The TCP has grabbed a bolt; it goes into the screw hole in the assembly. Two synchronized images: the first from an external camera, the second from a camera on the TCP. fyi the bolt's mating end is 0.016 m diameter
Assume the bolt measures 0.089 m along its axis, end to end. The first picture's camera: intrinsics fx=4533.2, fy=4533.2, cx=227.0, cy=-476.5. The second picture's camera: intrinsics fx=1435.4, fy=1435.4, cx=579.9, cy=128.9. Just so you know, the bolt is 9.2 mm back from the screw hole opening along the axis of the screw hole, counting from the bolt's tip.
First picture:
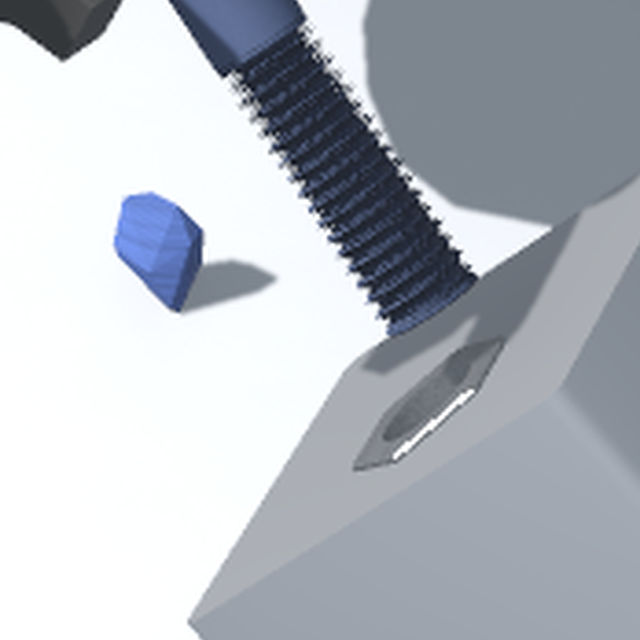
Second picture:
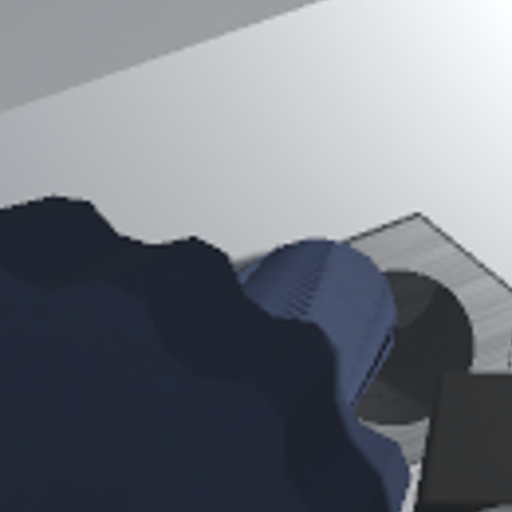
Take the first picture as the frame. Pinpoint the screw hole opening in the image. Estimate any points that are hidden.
(426, 400)
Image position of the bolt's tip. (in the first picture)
(434, 308)
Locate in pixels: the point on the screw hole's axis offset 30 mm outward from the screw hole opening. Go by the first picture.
(289, 244)
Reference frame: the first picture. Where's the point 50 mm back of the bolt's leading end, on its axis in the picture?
(242, 15)
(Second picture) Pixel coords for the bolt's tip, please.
(318, 315)
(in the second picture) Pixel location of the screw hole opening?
(395, 348)
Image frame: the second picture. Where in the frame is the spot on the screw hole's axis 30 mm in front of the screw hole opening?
(411, 417)
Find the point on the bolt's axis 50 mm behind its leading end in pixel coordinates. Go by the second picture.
(176, 455)
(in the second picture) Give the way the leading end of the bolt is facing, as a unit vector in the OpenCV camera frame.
[0.00, -0.05, 1.00]
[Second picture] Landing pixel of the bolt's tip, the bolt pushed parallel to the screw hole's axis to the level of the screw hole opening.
(319, 299)
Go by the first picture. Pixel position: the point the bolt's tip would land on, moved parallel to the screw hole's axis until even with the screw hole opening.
(476, 355)
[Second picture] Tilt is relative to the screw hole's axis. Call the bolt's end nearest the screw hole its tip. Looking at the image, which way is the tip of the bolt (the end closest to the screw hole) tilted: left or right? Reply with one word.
right
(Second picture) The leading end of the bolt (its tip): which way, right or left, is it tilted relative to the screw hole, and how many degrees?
Right, 10°
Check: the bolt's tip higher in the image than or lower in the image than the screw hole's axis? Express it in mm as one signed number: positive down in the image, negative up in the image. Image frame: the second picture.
-5.4
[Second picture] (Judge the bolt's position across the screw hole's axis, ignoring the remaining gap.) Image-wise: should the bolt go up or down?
Down
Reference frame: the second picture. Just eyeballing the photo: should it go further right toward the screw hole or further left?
It should go further right.
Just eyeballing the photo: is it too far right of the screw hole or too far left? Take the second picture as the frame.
It's too far left.
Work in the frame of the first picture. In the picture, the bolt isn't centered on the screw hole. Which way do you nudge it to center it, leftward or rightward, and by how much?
Leftward, 9.6 mm
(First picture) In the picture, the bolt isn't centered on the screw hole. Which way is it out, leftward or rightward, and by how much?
Rightward, 9.6 mm
